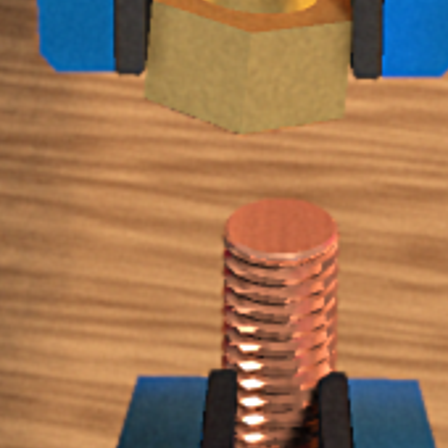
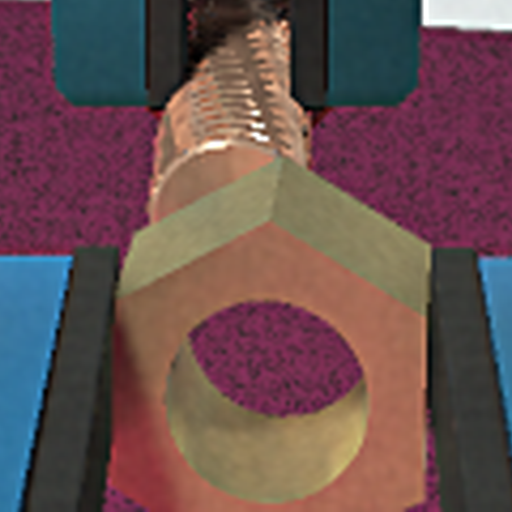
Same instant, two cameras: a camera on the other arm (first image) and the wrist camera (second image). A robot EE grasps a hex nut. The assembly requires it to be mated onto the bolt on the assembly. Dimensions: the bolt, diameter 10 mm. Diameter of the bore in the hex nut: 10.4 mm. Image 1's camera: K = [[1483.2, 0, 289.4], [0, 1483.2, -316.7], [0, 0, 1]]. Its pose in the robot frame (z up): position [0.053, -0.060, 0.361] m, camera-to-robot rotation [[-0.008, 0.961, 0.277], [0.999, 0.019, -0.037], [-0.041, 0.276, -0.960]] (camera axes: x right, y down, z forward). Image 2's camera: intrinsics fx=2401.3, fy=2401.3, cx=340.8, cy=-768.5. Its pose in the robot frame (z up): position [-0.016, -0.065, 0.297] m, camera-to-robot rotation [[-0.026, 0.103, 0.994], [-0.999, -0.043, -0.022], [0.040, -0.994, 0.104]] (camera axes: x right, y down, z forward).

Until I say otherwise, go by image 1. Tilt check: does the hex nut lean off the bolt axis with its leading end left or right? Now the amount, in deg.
left, 5°

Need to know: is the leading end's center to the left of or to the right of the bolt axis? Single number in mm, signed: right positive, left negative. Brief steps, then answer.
Leading end at (245, 86), bolt at (281, 224)
Gap along the axis ≈ 12.1 mm
Pushed straight on, it lands at (244, 223)
Its miss has a component of 36.9 px left
Scale that way ≈ 11.91 px/mm
Offset = 36.9 / 11.91 = 3.1 mm
Answer: -3.1
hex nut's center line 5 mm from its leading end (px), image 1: (251, 29)
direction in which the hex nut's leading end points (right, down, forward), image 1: [-0.10, 0.98, 0.16]
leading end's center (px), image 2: (282, 322)
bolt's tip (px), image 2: (230, 221)
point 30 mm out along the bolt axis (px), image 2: (214, 504)
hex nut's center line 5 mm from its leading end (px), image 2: (273, 367)
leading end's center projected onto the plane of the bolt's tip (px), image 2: (282, 223)

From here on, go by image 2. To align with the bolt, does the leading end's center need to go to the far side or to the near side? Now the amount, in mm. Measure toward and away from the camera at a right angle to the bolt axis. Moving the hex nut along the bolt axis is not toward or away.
near side, 0.1 mm
